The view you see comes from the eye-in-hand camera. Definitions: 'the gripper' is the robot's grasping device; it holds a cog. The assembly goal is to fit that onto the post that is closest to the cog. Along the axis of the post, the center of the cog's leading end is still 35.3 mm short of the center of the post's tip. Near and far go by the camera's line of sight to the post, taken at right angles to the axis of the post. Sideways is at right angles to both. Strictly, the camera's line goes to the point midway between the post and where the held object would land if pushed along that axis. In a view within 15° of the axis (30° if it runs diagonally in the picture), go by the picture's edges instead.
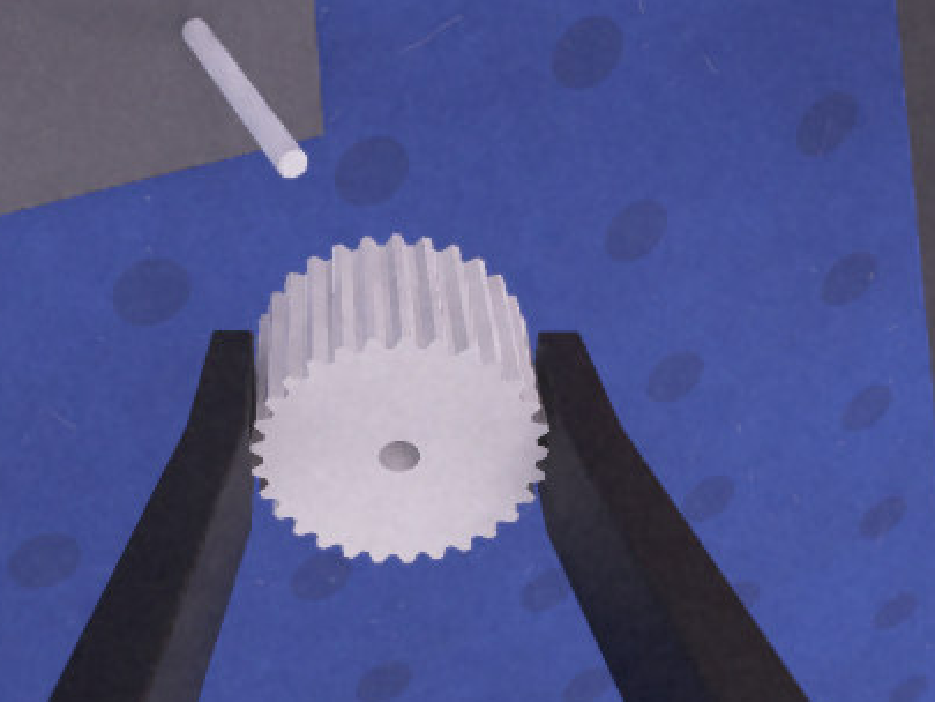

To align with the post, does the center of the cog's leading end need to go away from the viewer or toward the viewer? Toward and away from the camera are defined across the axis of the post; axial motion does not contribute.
Toward
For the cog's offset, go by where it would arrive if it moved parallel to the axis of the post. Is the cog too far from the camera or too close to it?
Too far from the camera, by 11 mm.
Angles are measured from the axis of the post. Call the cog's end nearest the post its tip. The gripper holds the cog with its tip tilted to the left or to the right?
The tip is tilted to the right.
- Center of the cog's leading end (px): (390, 347)
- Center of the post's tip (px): (293, 166)
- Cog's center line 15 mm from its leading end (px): (396, 416)
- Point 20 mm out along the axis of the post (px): (340, 229)
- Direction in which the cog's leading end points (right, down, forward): [0.03, -0.54, 0.84]
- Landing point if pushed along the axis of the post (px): (305, 224)
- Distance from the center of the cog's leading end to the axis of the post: 12 mm
